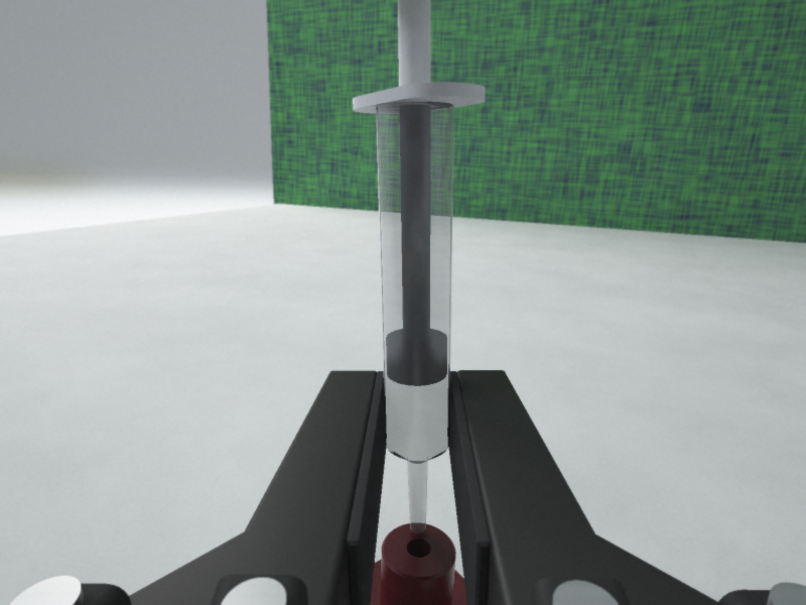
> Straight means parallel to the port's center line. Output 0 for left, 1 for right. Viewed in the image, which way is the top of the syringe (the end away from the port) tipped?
0
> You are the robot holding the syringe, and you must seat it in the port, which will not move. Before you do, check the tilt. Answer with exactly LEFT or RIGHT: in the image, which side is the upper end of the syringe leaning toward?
LEFT
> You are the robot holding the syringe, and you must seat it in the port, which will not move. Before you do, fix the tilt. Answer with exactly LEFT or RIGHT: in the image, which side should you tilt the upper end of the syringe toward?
RIGHT
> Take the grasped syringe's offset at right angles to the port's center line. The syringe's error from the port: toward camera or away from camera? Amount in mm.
Away from camera, 3.8 mm.
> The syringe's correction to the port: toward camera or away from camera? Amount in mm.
Toward camera, 3.8 mm.
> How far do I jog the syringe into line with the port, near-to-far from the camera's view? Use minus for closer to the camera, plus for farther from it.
-3.8 mm
